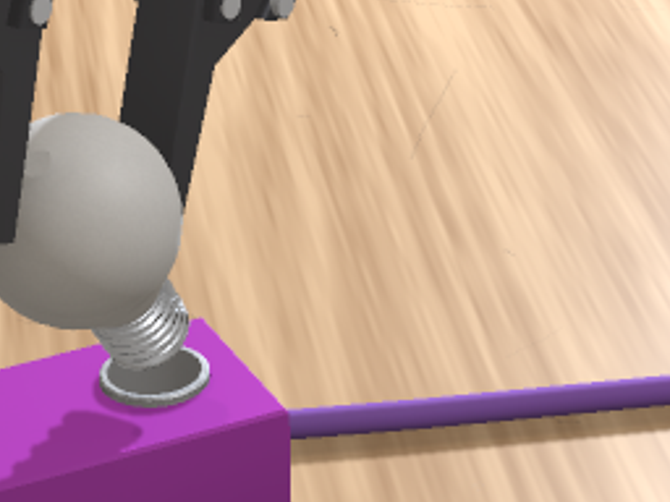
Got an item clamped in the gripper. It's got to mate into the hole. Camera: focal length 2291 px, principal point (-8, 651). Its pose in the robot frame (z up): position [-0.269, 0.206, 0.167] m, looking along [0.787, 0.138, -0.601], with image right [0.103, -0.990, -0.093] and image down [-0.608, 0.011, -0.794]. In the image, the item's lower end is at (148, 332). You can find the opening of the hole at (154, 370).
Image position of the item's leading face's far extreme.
(139, 298)
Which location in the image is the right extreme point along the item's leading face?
(187, 322)
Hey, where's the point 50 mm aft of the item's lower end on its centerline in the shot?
(51, 185)
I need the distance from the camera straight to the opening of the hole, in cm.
43.2 cm
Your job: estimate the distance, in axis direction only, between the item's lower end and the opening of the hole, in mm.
7.1 mm
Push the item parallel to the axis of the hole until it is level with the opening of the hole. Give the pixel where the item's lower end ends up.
(150, 365)
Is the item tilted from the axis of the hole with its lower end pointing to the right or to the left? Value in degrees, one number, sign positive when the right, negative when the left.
17.0
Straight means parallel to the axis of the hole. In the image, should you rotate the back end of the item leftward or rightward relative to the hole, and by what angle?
Rightward, 17.0°
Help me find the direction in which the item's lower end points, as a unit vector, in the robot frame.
[0.48, -0.26, -0.84]
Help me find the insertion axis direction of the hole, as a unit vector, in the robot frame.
[0.00, 0.00, -1.00]
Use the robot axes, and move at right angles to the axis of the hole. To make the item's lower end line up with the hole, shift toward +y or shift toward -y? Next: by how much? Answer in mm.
-y, 0.8 mm
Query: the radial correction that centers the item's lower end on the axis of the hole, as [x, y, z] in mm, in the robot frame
[-1.8, -0.8, 0.0]
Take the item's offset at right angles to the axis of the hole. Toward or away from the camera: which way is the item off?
Away from the camera
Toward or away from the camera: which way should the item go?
Toward the camera
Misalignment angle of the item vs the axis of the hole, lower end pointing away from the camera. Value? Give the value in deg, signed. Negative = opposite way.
28.6
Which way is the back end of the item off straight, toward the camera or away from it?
Toward the camera, by 28.6°.
